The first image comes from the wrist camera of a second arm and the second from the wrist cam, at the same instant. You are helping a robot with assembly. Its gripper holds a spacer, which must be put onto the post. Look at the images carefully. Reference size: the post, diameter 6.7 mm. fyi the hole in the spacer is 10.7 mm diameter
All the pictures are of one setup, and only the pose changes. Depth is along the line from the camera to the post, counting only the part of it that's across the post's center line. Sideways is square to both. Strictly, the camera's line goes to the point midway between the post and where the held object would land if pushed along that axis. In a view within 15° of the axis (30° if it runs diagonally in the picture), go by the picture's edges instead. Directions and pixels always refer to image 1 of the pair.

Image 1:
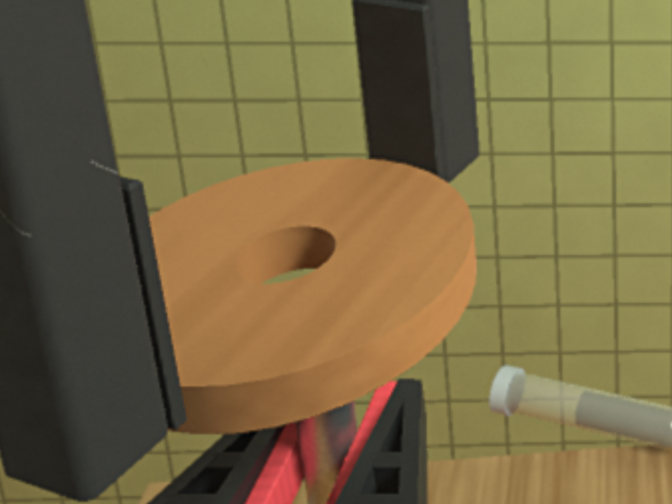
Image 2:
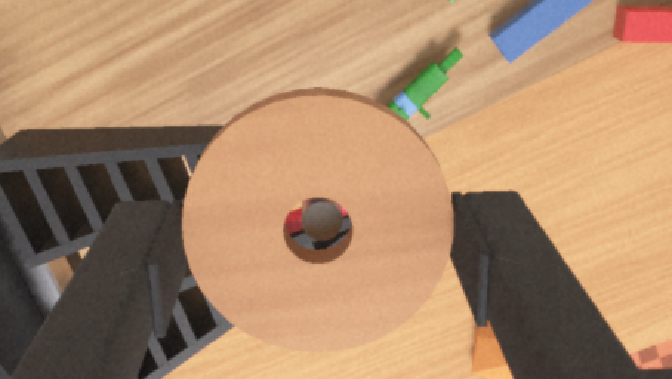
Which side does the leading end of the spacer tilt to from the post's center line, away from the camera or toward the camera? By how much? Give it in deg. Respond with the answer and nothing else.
0°

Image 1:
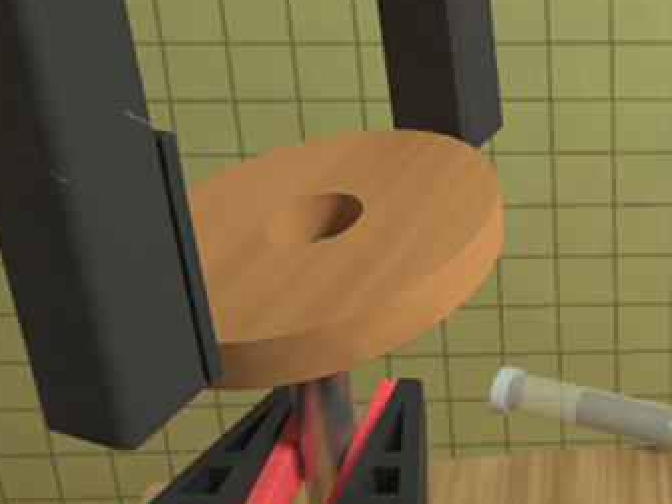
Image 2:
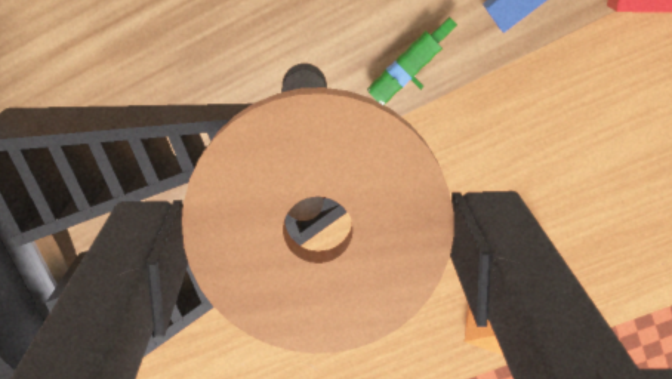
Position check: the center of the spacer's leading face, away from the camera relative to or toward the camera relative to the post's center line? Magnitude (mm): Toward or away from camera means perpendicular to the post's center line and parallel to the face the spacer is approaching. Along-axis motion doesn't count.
Away, 1.4 mm
